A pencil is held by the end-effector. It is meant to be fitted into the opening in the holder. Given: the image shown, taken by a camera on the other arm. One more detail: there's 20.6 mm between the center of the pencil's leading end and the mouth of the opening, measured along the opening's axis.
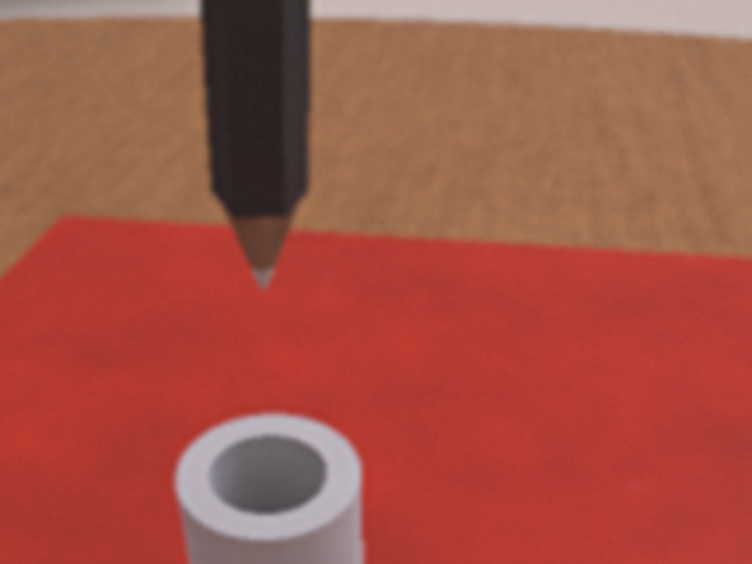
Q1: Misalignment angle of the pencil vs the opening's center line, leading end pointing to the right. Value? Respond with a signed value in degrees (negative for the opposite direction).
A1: -1
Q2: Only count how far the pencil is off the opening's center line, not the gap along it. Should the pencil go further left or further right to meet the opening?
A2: left
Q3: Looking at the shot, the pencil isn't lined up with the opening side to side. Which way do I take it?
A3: Left
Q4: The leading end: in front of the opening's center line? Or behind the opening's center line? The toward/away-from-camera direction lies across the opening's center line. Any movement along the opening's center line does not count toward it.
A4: Behind
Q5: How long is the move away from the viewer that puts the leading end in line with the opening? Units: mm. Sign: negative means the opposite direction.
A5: -5.0
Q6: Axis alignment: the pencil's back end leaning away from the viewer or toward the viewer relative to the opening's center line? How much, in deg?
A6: 10° toward
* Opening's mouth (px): (268, 473)
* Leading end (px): (263, 283)
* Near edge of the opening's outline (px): (271, 514)
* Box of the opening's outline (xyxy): [208, 434, 327, 514]
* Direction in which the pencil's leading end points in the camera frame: [-0.04, 0.79, 0.61]
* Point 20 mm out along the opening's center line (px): (255, 317)
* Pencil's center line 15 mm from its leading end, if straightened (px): (255, 143)
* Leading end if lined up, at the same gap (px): (255, 311)
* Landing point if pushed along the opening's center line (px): (274, 442)
